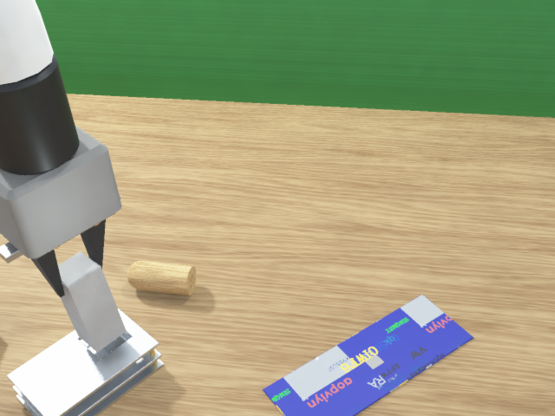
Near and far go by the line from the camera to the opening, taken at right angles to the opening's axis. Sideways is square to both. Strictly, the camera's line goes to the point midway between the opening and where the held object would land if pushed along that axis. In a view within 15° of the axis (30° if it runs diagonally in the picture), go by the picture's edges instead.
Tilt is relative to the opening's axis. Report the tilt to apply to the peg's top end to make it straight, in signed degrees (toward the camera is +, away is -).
+4°
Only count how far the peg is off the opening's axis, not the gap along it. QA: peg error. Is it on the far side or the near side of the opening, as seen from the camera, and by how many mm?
Near side, 4.6 mm
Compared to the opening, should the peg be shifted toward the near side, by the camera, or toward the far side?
Toward the far side, 4.6 mm.
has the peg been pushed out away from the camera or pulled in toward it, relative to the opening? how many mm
pulled in toward the camera, 4.6 mm
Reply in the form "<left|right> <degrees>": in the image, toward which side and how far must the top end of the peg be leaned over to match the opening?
right 4
